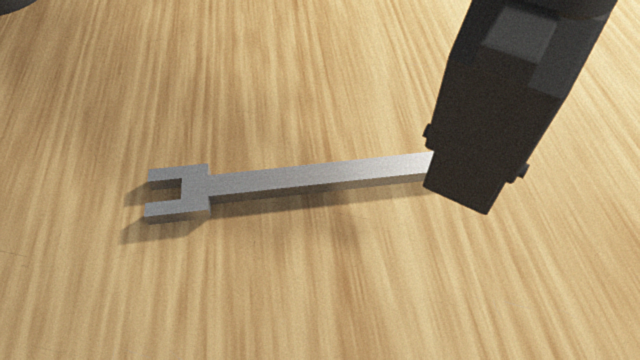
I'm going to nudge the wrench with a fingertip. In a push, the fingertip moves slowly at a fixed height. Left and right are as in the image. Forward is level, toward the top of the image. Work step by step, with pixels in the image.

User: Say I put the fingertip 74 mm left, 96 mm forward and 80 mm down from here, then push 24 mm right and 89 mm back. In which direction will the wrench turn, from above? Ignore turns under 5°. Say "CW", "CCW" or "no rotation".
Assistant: Center of mass: (290, 181)
Path: (290, 138) to (328, 262)
Looking along the push, its line passes 8 mm left of the center of mass.
Pushing on the left turns it clockwise.
Answer: CW
